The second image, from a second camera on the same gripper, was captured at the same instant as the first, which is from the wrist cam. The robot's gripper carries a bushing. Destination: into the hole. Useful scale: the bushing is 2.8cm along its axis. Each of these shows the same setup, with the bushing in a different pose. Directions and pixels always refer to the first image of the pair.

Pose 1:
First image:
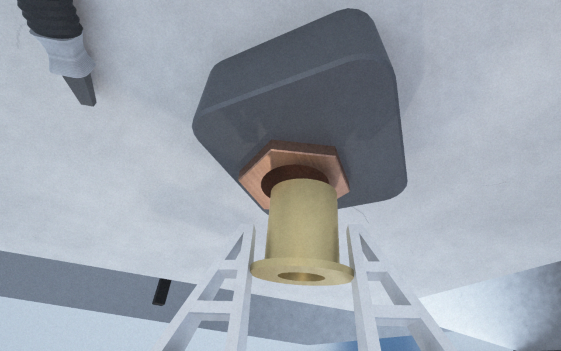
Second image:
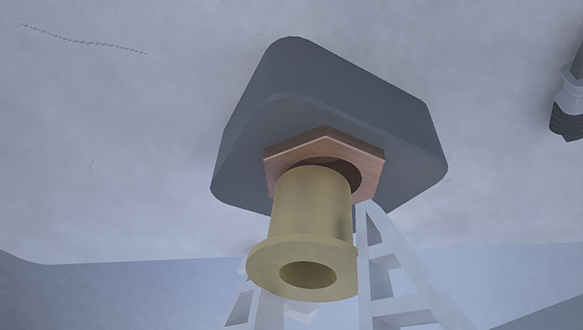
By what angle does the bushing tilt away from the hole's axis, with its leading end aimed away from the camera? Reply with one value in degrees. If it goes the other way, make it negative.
-8

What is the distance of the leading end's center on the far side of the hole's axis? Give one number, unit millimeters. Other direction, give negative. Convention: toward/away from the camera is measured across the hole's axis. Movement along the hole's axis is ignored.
1

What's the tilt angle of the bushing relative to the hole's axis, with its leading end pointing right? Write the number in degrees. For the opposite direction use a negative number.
2

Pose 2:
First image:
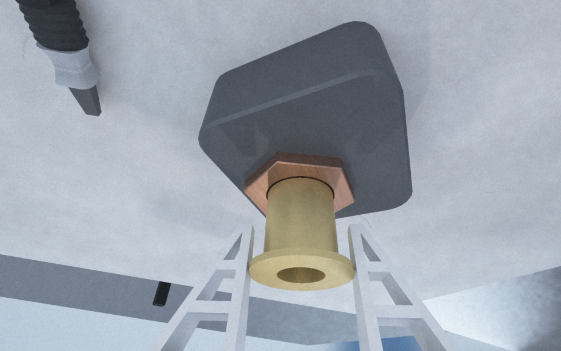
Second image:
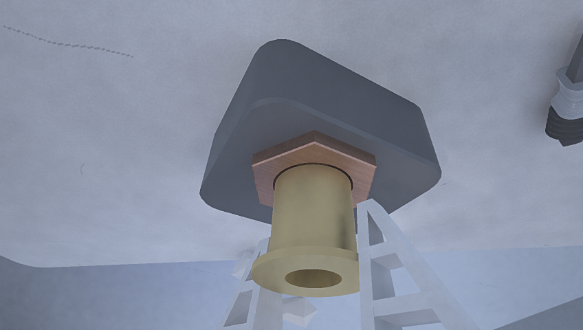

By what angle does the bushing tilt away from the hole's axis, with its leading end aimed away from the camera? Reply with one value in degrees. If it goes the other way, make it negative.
0

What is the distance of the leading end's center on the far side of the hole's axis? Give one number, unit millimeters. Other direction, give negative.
0

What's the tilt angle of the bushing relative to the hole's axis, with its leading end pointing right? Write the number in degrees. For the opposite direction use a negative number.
0

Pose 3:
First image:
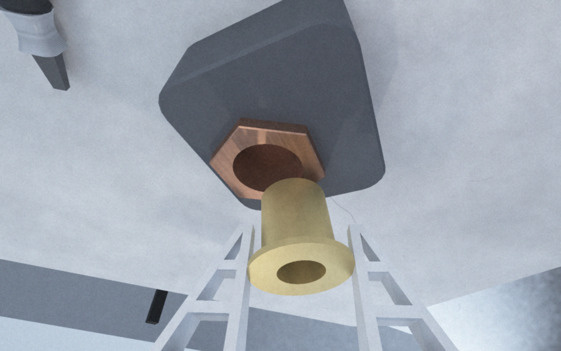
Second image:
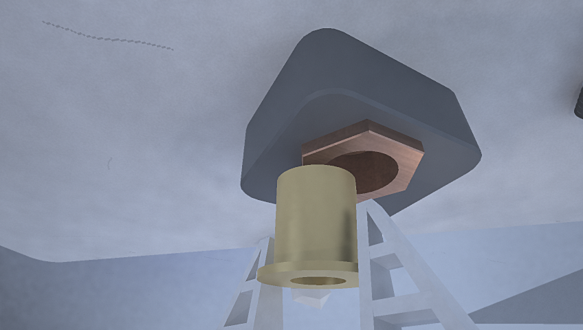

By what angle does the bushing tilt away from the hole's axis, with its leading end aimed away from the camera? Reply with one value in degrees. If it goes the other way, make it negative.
5

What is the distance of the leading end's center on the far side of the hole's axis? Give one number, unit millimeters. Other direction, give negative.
10

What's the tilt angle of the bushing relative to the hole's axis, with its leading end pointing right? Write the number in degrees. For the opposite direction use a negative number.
-5

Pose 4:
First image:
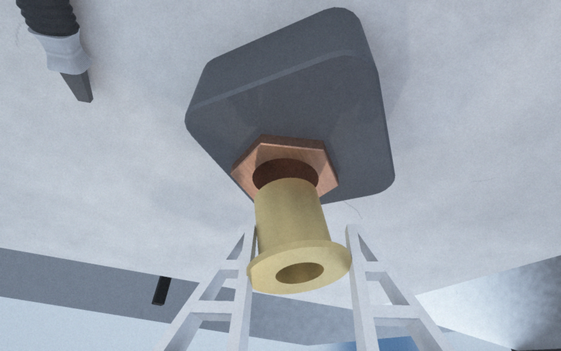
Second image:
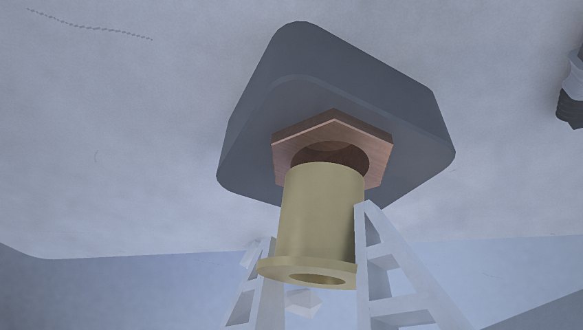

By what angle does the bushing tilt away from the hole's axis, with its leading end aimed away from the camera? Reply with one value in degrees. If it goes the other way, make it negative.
5

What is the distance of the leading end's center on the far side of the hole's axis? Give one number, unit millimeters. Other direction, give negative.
3

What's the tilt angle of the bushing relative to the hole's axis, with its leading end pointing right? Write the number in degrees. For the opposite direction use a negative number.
-10

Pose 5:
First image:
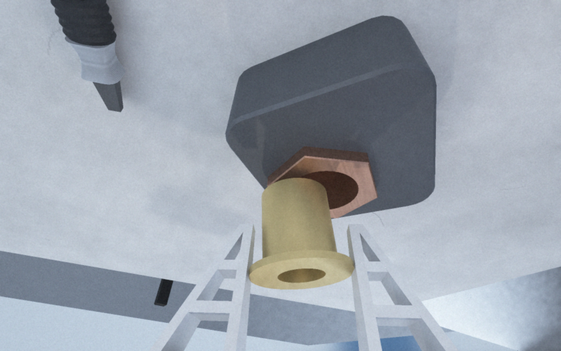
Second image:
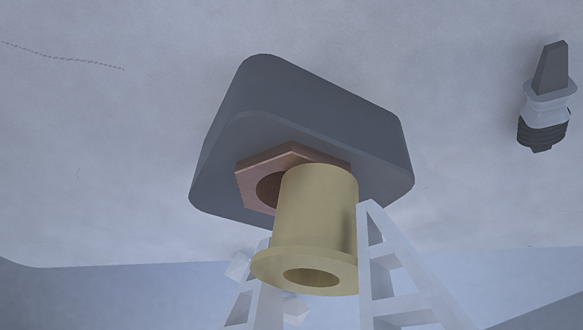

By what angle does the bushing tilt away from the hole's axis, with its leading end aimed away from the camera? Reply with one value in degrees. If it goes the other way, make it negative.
-2

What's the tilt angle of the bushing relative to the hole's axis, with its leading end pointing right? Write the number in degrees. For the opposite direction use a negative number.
-5

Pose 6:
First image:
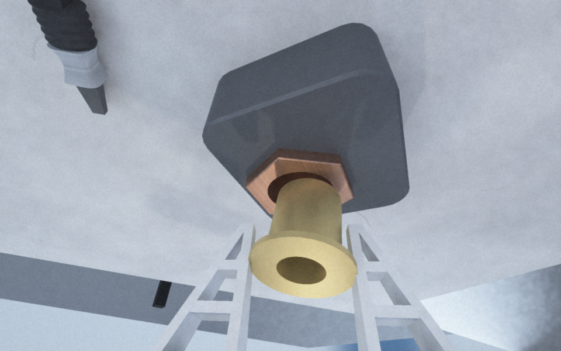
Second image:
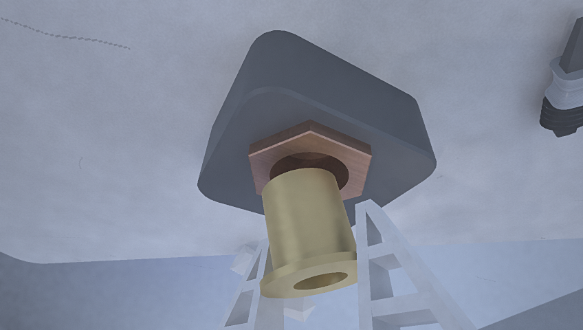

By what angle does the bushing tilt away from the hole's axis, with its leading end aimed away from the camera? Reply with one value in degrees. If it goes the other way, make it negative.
12

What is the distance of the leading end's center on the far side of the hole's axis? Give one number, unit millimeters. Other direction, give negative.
1

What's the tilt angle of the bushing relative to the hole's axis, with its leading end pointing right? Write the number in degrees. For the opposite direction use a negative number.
6
